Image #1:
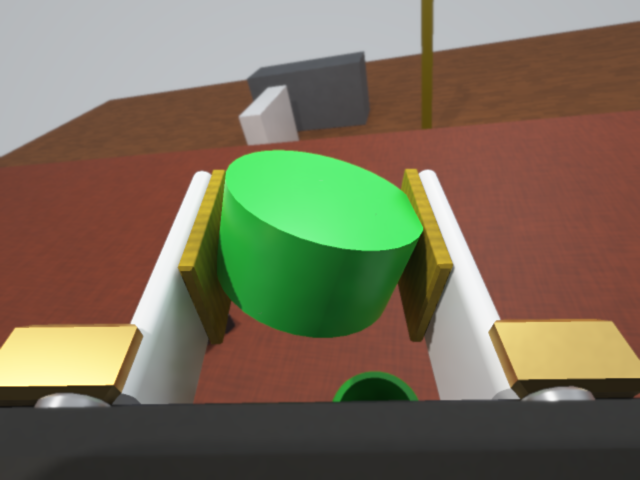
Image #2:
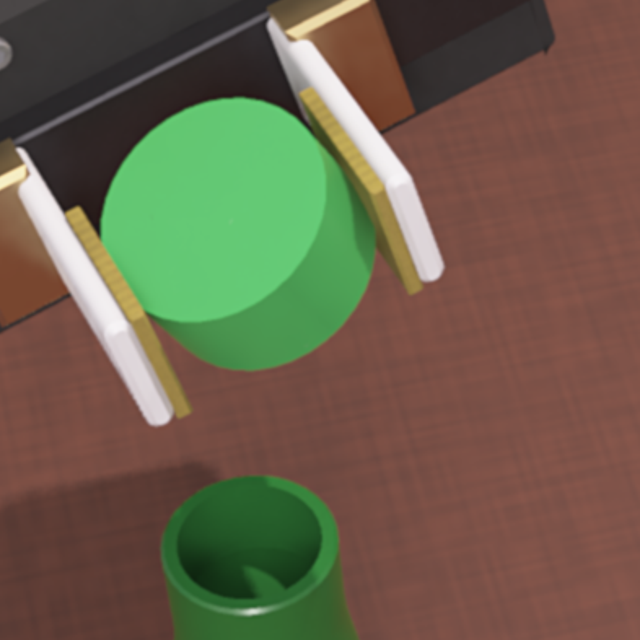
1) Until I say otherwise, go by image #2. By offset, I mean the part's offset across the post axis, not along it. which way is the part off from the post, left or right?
right

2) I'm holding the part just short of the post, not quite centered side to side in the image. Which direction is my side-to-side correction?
Leftward.

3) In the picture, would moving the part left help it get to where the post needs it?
Yes

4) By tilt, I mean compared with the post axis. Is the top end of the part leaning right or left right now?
Left

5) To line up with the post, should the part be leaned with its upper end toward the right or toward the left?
Its upper end should be leaned toward the right.

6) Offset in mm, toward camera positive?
-2.0 mm

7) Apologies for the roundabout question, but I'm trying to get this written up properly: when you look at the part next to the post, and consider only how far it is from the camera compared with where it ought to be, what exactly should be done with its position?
Move it closer to the camera

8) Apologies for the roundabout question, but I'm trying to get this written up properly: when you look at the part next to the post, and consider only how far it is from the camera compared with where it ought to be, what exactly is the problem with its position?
It's too far from the camera

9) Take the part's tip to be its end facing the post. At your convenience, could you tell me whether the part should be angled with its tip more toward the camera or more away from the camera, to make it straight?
Toward
